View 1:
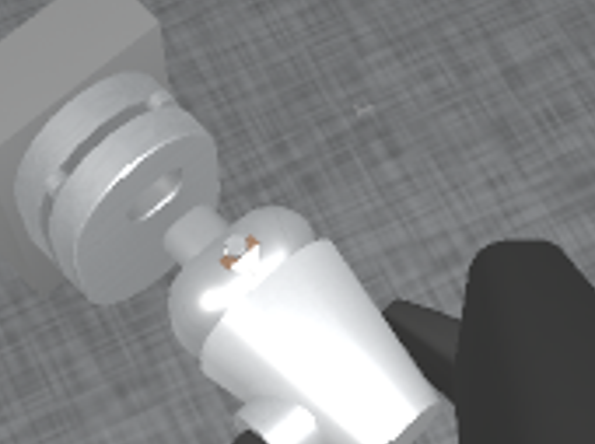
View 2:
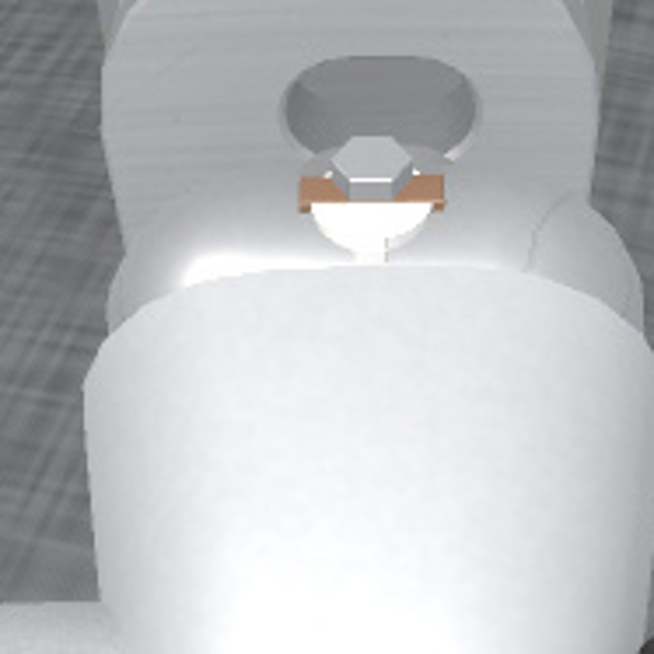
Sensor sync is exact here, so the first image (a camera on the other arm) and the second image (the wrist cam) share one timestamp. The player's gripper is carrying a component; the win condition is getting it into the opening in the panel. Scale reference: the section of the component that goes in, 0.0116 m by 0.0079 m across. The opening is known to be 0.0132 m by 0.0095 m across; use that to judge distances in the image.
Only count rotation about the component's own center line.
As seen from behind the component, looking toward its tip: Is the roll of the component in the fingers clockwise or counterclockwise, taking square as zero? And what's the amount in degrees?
0°
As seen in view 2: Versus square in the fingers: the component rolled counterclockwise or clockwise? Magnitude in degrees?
0°
